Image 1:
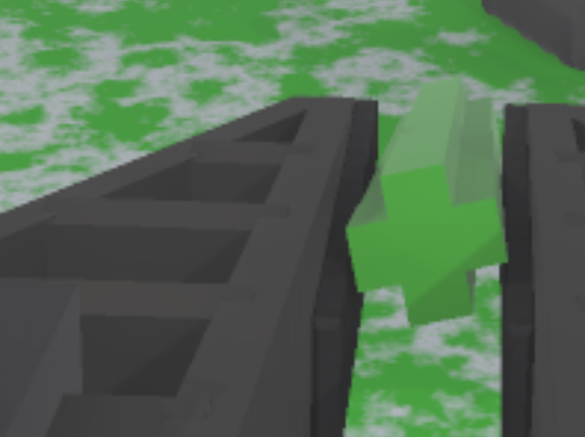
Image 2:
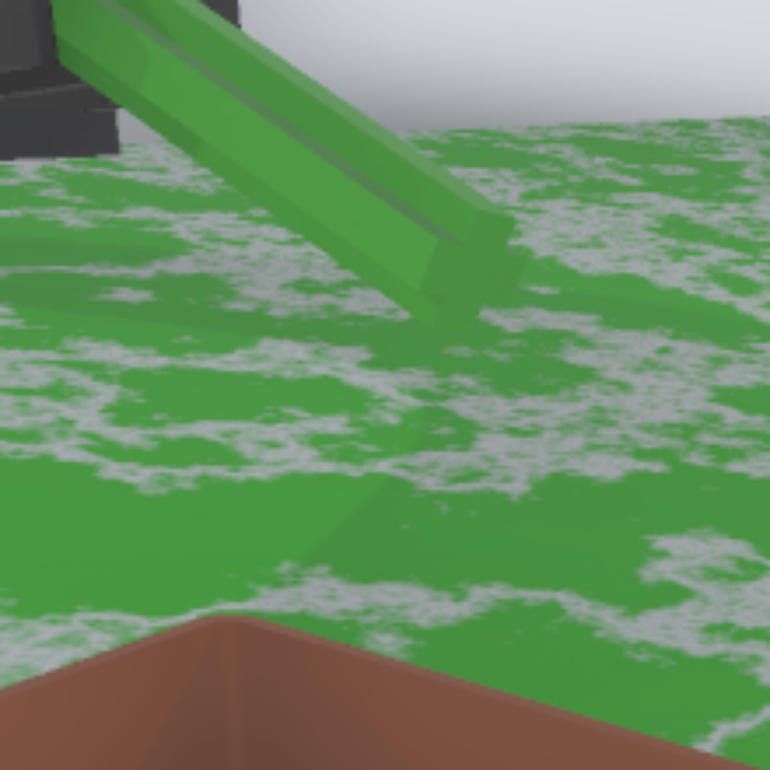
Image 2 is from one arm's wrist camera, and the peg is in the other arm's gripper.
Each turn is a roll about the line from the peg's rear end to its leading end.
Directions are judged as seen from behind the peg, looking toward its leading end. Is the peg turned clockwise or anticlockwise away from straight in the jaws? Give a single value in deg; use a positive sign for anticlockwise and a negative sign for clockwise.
13
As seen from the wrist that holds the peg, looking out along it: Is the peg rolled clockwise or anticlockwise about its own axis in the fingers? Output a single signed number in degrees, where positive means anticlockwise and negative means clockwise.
13
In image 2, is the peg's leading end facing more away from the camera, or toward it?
Toward
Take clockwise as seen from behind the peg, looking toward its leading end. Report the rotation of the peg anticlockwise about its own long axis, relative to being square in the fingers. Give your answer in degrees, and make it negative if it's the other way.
13
